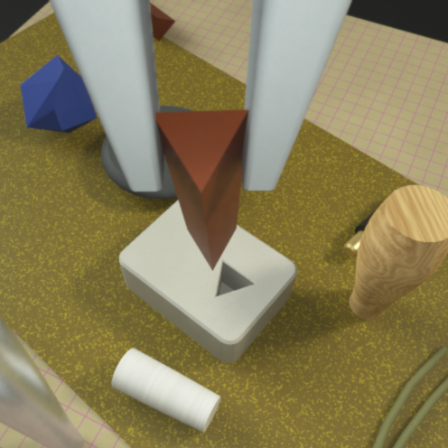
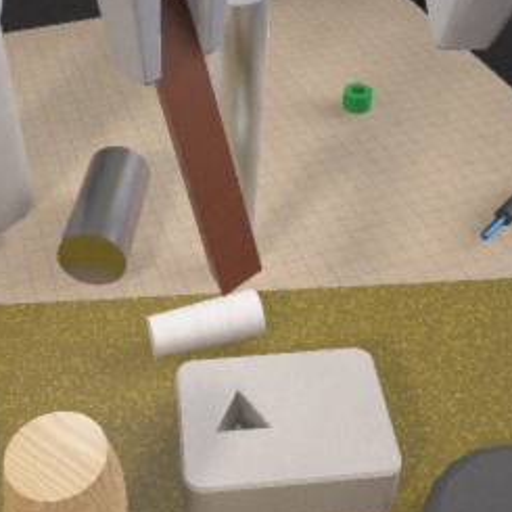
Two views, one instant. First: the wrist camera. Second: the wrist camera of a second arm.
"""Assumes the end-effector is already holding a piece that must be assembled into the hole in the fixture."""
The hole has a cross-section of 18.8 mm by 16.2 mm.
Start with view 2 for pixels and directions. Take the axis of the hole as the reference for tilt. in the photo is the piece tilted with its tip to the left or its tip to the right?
right
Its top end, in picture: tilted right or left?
left
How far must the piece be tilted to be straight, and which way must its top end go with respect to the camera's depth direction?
17 degrees, top end toward the camera
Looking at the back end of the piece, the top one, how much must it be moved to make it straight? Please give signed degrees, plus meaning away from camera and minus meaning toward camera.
-17°
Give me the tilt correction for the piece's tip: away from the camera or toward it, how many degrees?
Away from the camera, 17°
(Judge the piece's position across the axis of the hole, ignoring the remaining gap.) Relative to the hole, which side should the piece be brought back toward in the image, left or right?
Right
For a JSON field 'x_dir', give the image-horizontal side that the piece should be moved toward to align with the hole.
right
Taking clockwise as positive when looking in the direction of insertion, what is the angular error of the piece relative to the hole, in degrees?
-40°
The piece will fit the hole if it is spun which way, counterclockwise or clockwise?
clockwise
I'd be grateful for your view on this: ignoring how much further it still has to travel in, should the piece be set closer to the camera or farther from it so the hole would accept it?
closer
